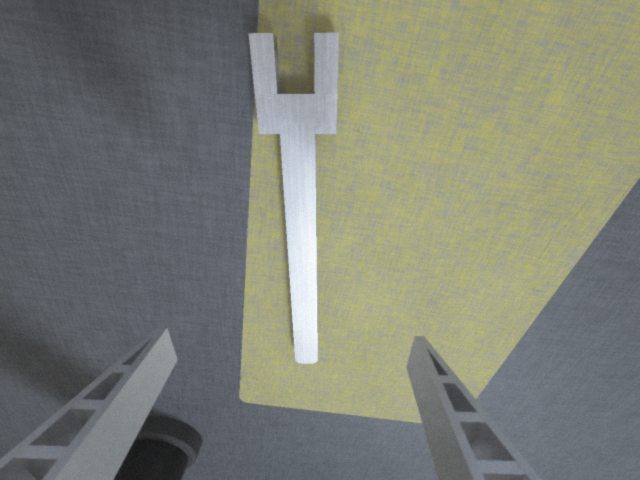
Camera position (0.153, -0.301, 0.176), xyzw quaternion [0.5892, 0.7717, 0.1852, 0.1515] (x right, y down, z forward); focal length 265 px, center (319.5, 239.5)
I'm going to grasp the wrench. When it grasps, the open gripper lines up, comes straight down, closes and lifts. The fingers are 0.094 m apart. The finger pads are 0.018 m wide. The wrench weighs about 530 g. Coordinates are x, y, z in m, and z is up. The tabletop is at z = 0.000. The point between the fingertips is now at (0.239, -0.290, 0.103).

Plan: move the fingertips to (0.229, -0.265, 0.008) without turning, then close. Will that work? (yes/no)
yes

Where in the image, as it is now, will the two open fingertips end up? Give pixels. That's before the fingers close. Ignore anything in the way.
(278, 232) and (411, 236)
